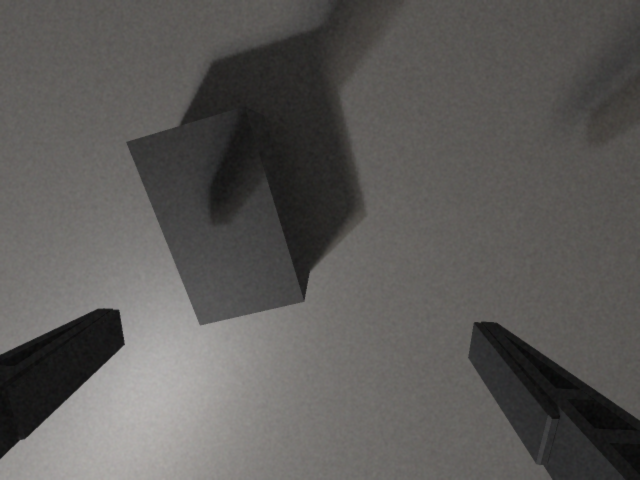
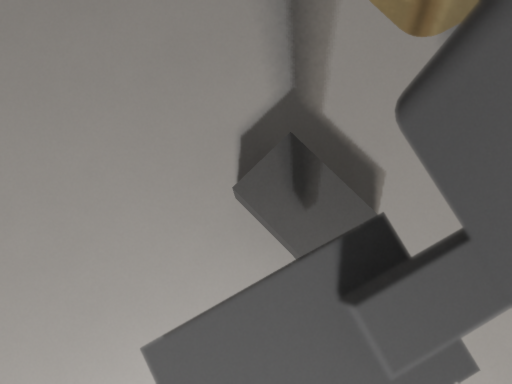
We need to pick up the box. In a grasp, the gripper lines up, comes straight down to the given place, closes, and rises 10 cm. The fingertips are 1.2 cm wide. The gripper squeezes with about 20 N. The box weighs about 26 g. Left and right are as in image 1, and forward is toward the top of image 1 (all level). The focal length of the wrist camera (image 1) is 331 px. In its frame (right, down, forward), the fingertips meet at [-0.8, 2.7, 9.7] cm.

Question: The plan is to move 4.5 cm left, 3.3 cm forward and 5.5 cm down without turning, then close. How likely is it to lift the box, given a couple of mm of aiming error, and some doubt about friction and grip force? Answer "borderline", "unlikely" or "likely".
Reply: likely
